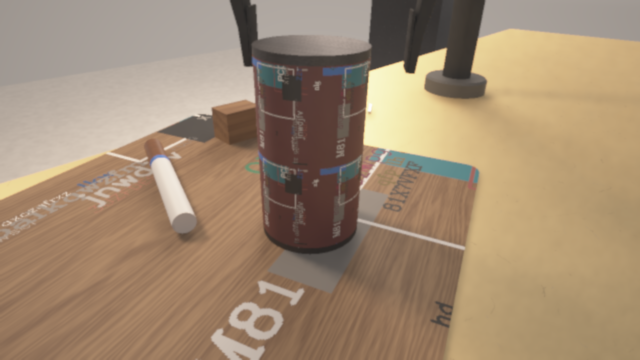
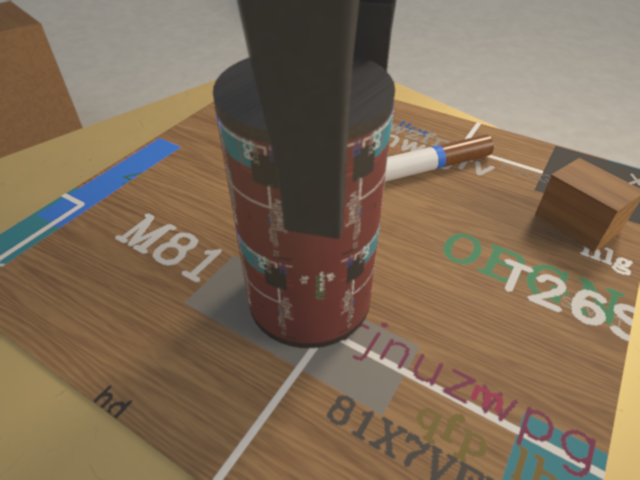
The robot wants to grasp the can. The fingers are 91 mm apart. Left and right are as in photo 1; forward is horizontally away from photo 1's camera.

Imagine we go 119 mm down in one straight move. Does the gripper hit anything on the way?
Yes.
